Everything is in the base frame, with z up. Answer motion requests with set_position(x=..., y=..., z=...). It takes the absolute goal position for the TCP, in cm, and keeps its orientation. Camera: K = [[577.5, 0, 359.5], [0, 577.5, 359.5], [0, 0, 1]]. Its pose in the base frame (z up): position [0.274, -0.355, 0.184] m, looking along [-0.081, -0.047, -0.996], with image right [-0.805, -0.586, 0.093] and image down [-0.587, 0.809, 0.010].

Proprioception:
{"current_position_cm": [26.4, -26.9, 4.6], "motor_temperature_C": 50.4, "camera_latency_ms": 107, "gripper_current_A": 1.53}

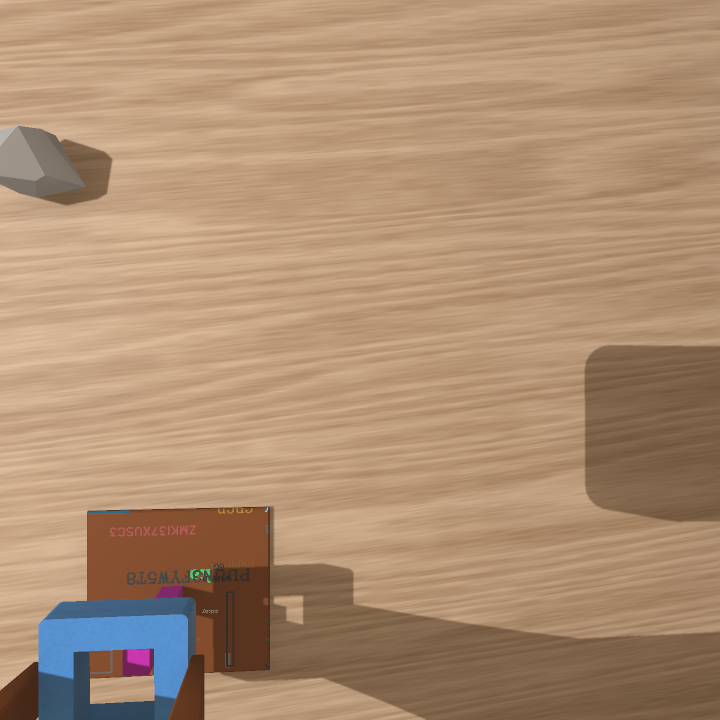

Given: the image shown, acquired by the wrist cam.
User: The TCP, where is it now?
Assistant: [26.4, -26.9, 4.6]
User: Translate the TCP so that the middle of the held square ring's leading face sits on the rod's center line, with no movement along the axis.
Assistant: set_position(x=26.3, y=-27.0, z=4.6)
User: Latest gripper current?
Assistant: 1.53 A
